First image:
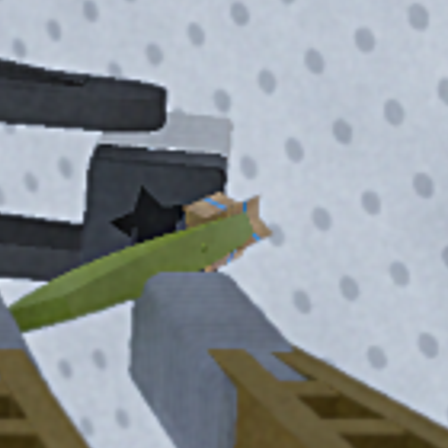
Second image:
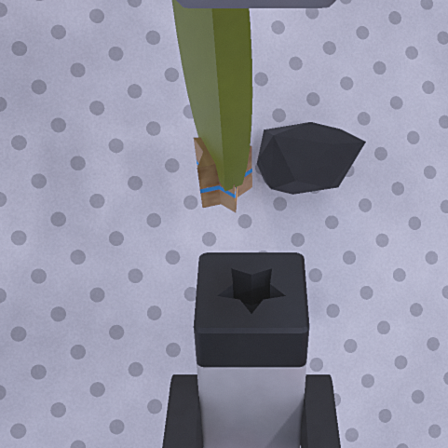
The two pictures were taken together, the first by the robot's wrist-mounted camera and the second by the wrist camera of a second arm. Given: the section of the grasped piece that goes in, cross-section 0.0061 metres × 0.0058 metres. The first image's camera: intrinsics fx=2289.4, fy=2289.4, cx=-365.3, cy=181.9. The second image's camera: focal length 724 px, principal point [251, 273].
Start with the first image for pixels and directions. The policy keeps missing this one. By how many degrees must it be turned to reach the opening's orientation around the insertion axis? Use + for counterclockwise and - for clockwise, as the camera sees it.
-26°
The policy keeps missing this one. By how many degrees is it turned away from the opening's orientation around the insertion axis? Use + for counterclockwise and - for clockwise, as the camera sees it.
26°
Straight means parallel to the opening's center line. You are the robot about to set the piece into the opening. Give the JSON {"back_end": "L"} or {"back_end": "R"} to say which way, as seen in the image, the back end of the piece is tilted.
{"back_end": "L"}
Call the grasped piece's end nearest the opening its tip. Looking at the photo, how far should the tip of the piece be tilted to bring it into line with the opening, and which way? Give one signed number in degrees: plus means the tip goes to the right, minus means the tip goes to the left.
-21°
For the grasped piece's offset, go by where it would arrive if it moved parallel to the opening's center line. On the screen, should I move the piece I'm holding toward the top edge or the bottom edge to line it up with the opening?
bottom
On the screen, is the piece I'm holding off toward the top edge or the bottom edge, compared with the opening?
top
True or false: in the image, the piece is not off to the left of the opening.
True
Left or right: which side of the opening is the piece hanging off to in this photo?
right
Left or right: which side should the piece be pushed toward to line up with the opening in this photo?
left
